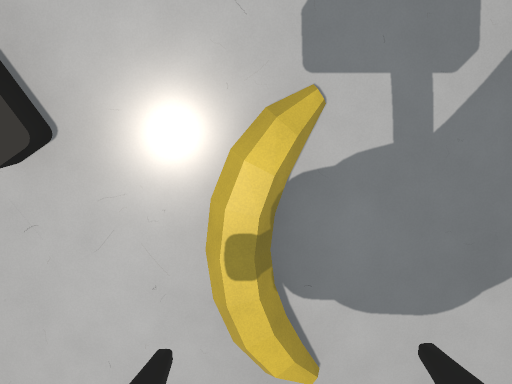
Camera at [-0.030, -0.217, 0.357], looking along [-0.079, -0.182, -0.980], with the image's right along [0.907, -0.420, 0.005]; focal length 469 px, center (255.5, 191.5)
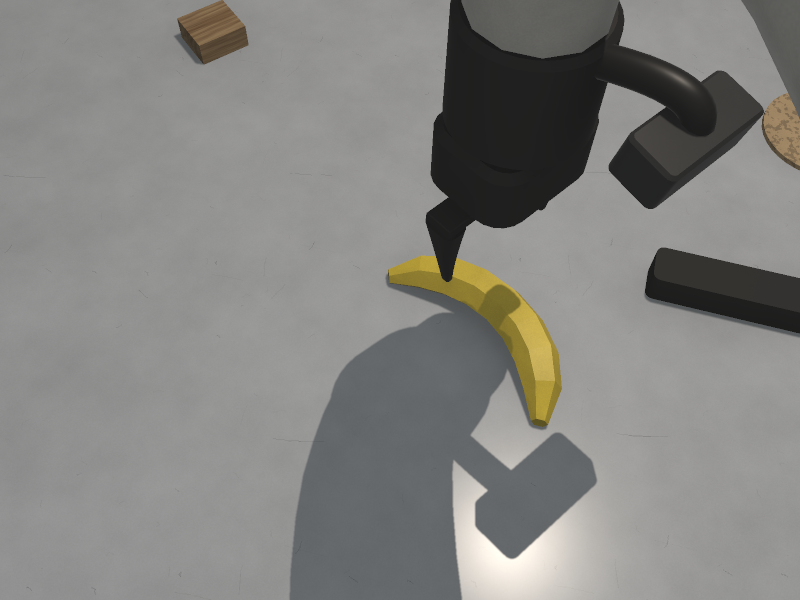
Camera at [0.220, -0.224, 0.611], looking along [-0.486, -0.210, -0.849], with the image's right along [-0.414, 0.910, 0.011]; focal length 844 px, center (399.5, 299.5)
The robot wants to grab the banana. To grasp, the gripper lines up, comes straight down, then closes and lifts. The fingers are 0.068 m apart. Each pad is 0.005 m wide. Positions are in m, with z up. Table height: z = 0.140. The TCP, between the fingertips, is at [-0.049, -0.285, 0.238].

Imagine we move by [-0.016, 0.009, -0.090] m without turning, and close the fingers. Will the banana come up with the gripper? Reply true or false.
true

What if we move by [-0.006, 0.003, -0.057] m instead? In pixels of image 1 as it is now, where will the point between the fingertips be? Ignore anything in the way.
[266, 275]

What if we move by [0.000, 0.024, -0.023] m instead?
[258, 250]

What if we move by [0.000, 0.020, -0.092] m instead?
[260, 211]

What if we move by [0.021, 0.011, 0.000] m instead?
[351, 290]

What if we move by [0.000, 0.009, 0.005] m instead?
[284, 334]

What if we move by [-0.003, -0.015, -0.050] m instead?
[292, 319]
